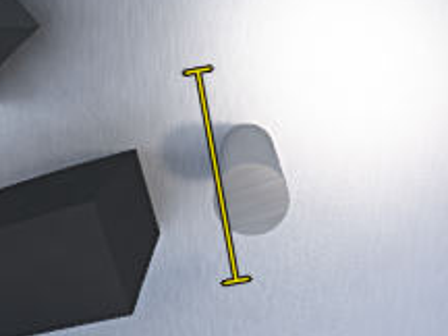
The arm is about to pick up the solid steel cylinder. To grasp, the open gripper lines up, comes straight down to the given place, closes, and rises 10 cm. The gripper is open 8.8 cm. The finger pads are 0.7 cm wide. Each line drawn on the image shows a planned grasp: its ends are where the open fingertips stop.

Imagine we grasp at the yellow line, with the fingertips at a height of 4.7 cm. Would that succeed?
No
